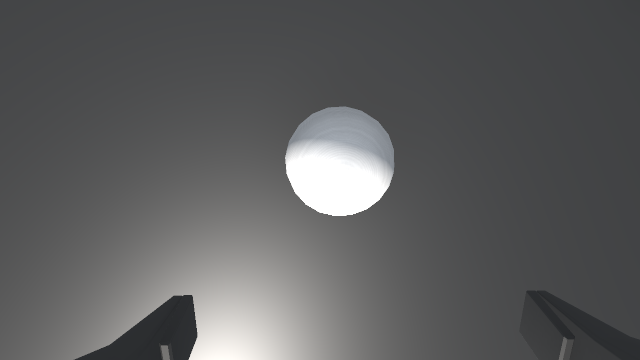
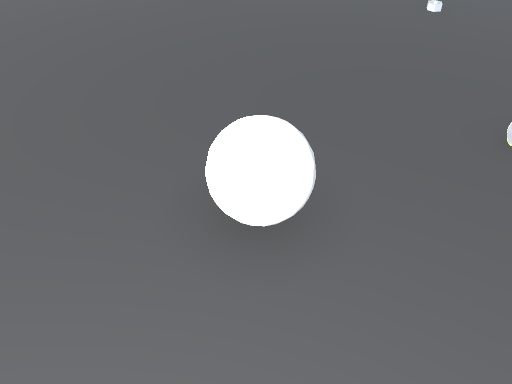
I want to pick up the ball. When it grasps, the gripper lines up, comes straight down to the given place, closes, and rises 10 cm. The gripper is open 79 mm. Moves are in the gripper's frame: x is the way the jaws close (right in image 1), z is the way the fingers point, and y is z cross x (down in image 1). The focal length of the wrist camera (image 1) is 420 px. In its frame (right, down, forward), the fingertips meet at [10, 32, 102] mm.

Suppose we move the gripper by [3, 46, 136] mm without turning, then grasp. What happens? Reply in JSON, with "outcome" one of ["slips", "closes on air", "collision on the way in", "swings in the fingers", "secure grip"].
{"outcome": "closes on air"}
